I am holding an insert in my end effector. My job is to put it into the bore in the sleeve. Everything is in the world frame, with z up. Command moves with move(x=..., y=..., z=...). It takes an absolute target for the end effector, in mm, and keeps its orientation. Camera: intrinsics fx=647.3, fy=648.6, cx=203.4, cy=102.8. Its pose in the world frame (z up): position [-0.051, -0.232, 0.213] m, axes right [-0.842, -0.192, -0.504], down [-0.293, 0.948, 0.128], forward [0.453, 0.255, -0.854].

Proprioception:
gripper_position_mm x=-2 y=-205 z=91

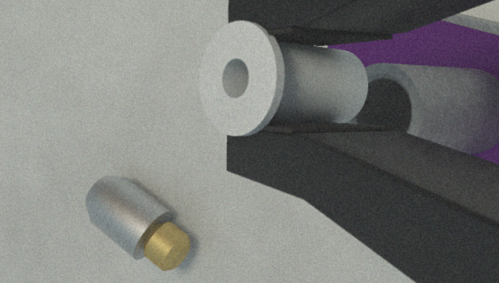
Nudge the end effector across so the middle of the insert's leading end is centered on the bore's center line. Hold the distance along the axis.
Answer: move(x=-1, y=-199, z=90)
